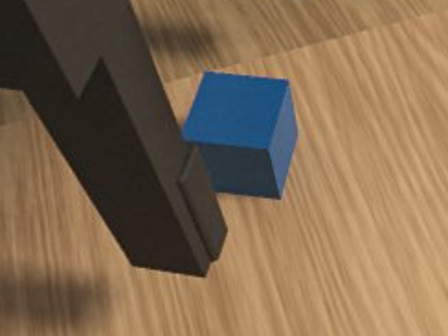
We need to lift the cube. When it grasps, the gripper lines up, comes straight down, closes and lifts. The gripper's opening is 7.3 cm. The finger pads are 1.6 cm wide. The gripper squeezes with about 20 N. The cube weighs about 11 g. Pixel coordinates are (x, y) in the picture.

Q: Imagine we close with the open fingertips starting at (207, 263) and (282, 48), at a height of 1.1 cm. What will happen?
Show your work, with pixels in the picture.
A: Way in: clear.
The fingers overlap it by 1.3 cm from their tips.
Width at the pads: 2.2 cm
Once gripped, the pads press on it head-on.
Weight: about 11 g
Center of mass: (243, 136), 0.2 cm horizontally from the middle of where it's gripped
The pads can hold that.
Answer: It's held firmly, and lifts cleanly.
